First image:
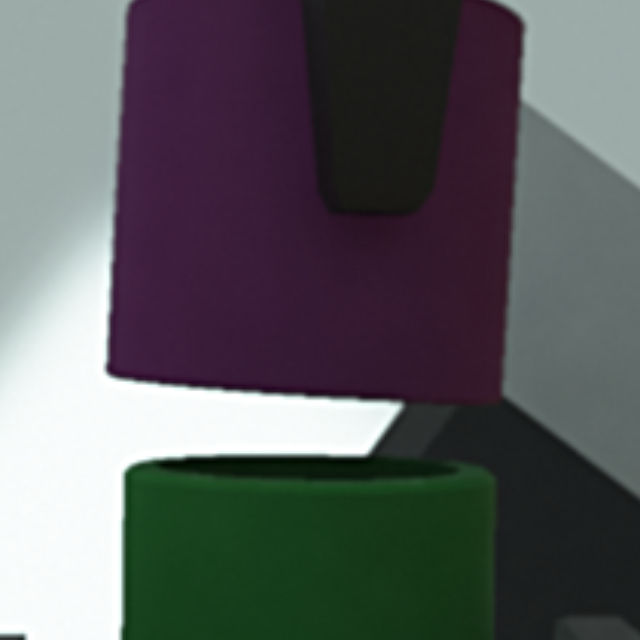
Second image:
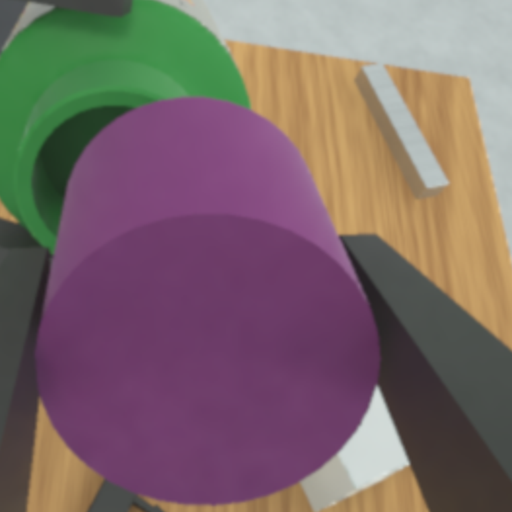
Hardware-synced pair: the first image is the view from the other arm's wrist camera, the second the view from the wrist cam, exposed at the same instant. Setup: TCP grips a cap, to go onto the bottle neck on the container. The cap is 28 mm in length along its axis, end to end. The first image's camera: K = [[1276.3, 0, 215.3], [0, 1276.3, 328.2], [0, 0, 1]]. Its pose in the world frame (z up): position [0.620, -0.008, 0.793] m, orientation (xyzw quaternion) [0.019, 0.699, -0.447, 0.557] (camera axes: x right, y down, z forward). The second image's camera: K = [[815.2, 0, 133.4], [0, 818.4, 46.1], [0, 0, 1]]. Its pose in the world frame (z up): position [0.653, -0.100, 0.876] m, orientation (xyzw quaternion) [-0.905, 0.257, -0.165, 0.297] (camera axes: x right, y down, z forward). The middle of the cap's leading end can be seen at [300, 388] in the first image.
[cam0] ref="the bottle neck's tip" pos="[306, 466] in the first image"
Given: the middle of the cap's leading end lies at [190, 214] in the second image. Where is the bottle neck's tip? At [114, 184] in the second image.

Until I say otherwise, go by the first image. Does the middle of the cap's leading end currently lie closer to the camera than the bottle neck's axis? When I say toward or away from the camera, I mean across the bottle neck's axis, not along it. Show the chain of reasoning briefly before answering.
The first image: leading end at [300, 388], bottle neck at [306, 466]
The second image: leading end at [190, 214], bottle neck at [114, 184]
Let g be the gap along the axis, d the offset away from the first image's camera, and s the offset to the right in the first image
s ≈ -0.5 mm
In the first image it looks 6.0 mm out along the axis: 1.0 g + 0.09 d = 6.0
In the second image it looks 9.3 mm across the axis (right is positive): 0.98 d - 0.2 s = 9.3
Solving: g = 5.2 mm, d = 9.4 mm
=> No
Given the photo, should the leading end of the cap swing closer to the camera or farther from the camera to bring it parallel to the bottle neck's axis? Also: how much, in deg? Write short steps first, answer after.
If it were straight, the cap would be seen about 89° from end-on
It's seen about 88° from end-on
Its tail end leans 89 - 88 = 1° closer to the camera, so its leading end points farther from the camera
=> 1 deg closer
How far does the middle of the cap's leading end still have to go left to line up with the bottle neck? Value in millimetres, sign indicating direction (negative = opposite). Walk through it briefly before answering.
Leading end at [300, 388], bottle neck at [306, 466]
Gap along the axis ≈ 5.2 mm
Pushed straight on, it lands at [300, 455]
Its miss has a component of 6.6 px left
Scale that way ≈ 13.51 px/mm
Offset = 6.6 / 13.51 = 0.5 mm
=> -0.5
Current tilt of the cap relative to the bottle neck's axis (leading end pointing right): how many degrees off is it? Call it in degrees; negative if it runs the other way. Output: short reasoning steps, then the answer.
Leading end at [300, 388]
10 mm back along its center line: [308, 260]
If it were straight, that would be at [302, 260]
The difference has a component of 6.4 px right
At about 12.84 px/mm, that's 6.4 / 12.84 = 0.5 mm
Its tail end leans asin(0.5 / 10) = 3° that way, so its leading end points left
=> -3
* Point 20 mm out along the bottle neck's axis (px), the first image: [309, 183]
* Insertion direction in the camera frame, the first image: [-0.01, 1.00, -0.02]
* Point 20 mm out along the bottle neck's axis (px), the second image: [113, 263]
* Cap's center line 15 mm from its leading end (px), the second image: [197, 283]
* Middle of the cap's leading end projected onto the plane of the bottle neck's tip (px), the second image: [186, 195]
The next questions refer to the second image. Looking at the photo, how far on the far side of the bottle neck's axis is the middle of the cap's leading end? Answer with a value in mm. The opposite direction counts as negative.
2.4
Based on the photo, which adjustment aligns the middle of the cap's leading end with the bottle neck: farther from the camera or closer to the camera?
Closer
